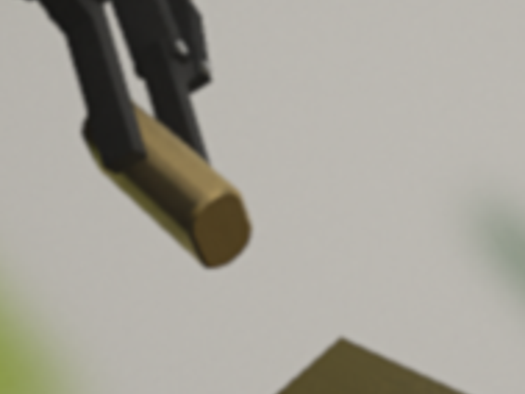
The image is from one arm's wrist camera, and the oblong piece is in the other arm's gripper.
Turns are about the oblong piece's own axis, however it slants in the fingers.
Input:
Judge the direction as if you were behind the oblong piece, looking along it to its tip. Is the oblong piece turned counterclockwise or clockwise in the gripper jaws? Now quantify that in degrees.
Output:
counterclockwise, 25 degrees
